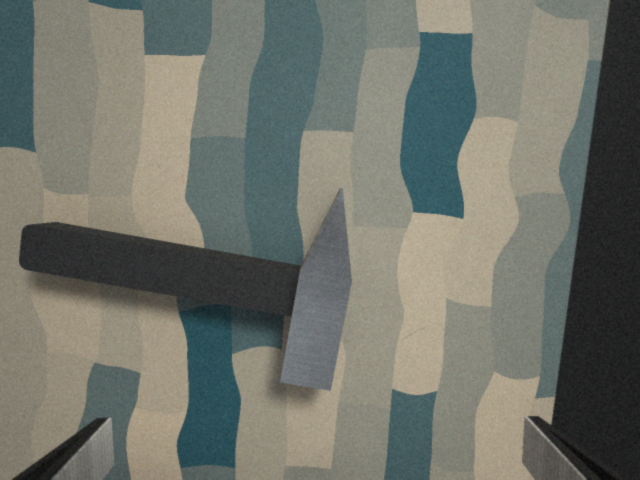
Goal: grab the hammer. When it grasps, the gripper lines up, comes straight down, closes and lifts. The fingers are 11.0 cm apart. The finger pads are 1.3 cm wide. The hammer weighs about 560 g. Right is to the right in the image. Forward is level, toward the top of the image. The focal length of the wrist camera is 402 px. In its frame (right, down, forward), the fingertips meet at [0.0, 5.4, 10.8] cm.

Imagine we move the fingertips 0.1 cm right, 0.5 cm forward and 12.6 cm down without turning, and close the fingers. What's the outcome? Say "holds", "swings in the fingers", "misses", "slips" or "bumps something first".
bumps something first
